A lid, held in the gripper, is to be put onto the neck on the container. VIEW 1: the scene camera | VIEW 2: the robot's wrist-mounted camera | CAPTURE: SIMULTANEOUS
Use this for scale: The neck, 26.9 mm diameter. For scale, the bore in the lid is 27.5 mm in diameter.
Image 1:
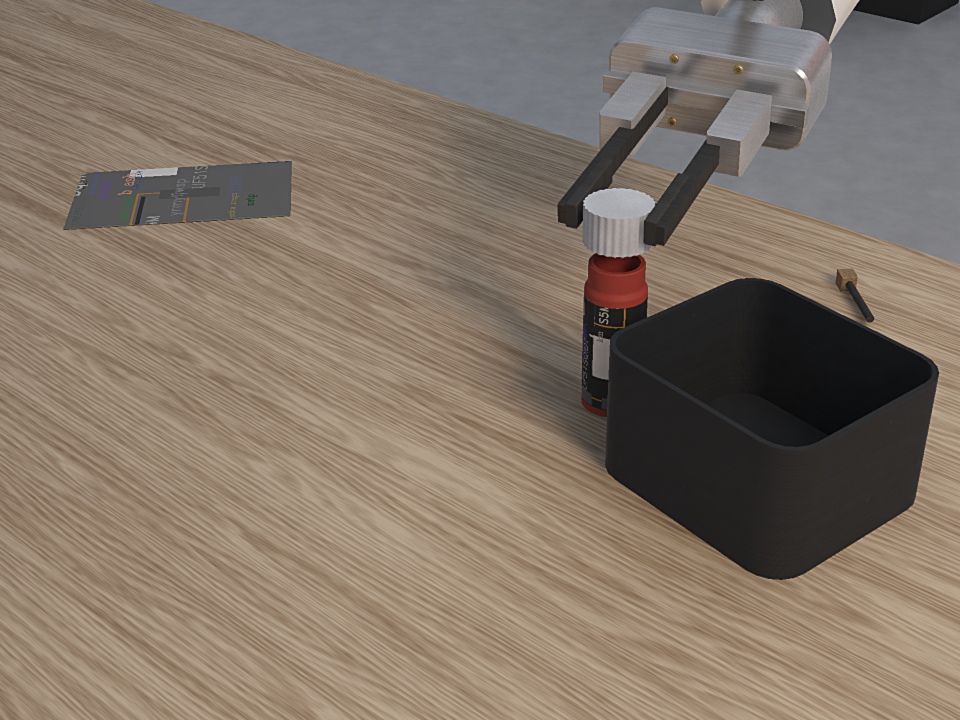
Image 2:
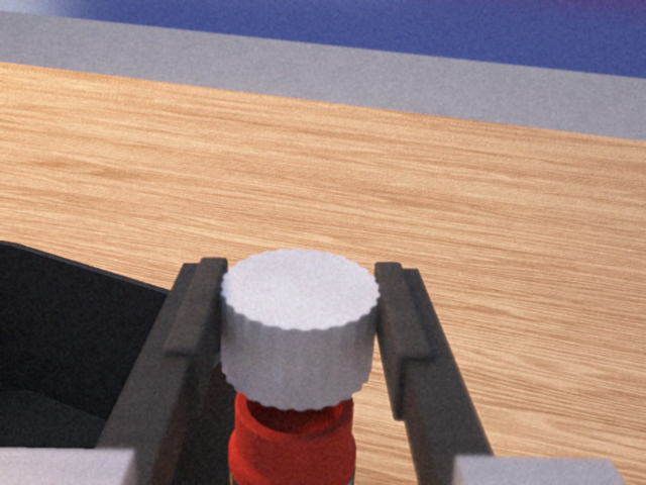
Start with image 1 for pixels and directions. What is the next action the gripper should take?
It's lined up and straight, so push it straight on.
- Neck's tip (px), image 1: [617, 261]
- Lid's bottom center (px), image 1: [617, 240]
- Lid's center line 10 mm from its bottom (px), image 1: [618, 221]
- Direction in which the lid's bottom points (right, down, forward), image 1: [0.02, 0.85, 0.53]
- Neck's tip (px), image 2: [295, 400]
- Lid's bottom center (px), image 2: [296, 360]
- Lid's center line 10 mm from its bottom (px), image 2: [298, 322]
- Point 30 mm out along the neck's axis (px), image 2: [300, 285]
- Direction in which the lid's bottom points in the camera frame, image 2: [-0.06, 0.89, 0.45]
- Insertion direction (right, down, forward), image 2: [-0.05, 0.89, 0.45]
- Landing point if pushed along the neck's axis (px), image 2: [295, 399]
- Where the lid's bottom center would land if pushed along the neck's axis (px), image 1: [617, 261]
